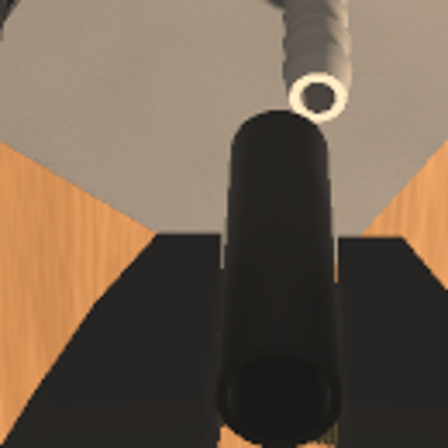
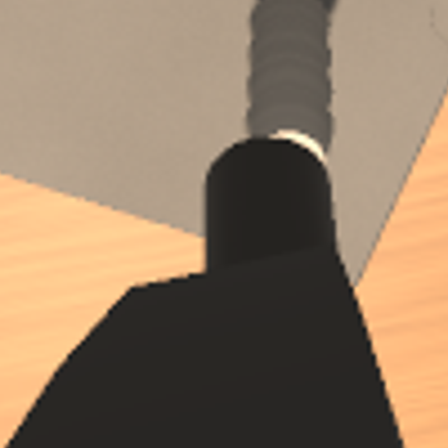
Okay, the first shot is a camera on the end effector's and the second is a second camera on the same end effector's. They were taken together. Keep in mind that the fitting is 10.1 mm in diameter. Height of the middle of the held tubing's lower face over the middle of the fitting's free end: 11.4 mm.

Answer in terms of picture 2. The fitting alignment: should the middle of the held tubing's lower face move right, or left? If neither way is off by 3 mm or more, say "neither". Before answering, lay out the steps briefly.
Leading end at [267, 188], fitting at [288, 163]
Gap along the axis ≈ 11.4 mm
Pushed straight on, it lands at [268, 124]
Its miss has a component of 20.4 px left
Scale that way ≈ 9.34 px/mm
Offset = 20.4 / 9.34 = 2.2 mm
So: neither

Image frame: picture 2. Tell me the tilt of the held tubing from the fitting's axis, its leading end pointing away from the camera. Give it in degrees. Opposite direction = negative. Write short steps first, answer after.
Leading end at [267, 188]
10 mm back along its center line: [271, 250]
If it were straight, that would be at [265, 250]
The difference has a component of 0.3 px towards the camera
At about 8.69 px/mm, that's 0.3 / 8.69 = 0.0 mm
Its rear end leans asin(0.0 / 10) = 0° that way
So: 0

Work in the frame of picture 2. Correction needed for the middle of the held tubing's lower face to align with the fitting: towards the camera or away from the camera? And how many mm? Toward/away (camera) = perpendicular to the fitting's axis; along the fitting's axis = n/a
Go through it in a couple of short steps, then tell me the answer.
Picture 2: leading end at [267, 188], fitting at [288, 163]
Picture 1: leading end at [279, 151], fitting at [317, 97]
Let g be the gap along the axis, d the offset away from picture 2's camera, and s the offset to the right in picture 2
s ≈ -2.2 mm
In picture 2 it looks 2.5 mm out along the axis: 0.57 g + 0.82 d + 0.01 s = 2.5
In picture 1 it looks -5.3 mm across the axis (right is positive): 0.95 d + 0.31 s = -5.3
Solving: g = 11.4 mm, d = -4.9 mm
So: away, 4.9 mm
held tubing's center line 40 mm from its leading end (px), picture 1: [279, 368]
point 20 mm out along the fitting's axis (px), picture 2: [288, 283]
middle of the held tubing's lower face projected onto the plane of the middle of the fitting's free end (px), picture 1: [280, 102]

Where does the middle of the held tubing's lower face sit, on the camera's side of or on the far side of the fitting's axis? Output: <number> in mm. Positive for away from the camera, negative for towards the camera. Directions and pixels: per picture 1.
0.7
